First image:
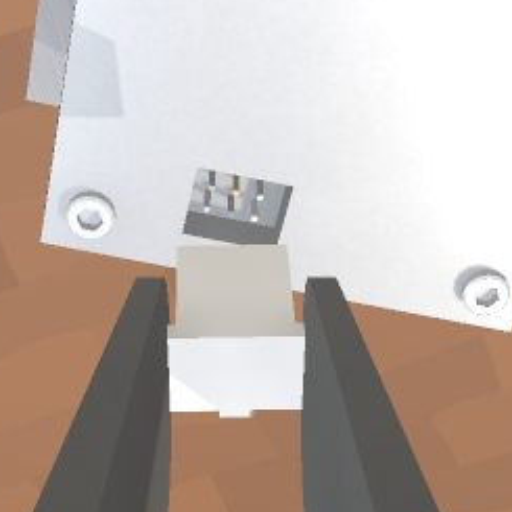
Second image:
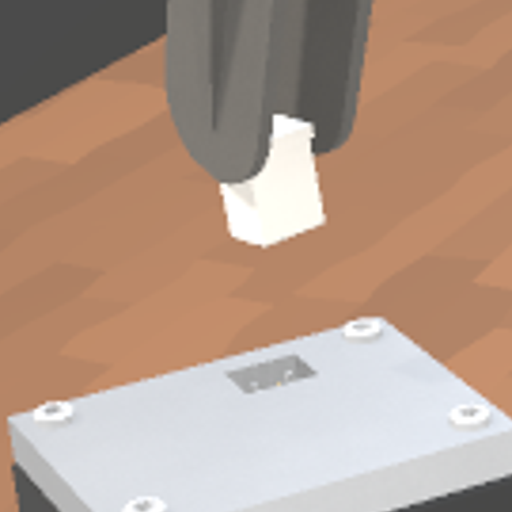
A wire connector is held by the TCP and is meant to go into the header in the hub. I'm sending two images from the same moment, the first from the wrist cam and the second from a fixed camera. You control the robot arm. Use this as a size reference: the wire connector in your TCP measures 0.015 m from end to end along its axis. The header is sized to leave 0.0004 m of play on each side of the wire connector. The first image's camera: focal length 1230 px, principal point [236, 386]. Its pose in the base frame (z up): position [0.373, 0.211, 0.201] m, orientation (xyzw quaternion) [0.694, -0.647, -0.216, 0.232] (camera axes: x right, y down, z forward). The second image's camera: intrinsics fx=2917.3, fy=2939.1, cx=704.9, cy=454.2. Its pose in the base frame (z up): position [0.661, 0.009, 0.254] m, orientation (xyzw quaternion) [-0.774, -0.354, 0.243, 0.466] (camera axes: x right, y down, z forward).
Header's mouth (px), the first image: [237, 210]
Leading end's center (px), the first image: [231, 277]
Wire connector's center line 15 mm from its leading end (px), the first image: [236, 373]
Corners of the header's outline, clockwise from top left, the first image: [197, 167], [293, 186], [275, 251], [182, 233]
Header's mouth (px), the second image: [271, 373]
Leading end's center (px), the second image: [278, 230]
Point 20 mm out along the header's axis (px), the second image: [256, 252]
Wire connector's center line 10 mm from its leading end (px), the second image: [266, 166]
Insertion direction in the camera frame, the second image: [0.05, 0.89, 0.45]
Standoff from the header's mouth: 24.8 mm
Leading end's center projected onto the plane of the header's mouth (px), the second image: [296, 383]
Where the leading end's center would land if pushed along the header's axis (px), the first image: [232, 167]

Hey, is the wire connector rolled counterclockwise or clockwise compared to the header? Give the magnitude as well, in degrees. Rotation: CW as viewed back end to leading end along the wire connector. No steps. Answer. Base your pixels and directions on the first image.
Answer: Counterclockwise, 13 deg

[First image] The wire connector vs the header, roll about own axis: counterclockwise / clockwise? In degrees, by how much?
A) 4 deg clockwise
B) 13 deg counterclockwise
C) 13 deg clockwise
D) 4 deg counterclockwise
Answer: B

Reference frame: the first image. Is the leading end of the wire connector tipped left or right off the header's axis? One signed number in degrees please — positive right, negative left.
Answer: -2

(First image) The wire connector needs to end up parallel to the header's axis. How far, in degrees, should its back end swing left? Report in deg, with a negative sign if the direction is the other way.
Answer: +2

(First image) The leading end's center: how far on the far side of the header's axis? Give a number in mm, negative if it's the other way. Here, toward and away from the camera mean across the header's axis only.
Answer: -5.8

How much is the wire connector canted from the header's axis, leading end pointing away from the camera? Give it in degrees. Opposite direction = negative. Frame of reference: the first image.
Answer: -4

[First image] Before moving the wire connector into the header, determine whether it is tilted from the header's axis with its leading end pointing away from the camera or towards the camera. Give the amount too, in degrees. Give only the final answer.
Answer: Towards, 4 deg

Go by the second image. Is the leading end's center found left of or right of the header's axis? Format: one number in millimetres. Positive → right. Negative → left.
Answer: +3.6
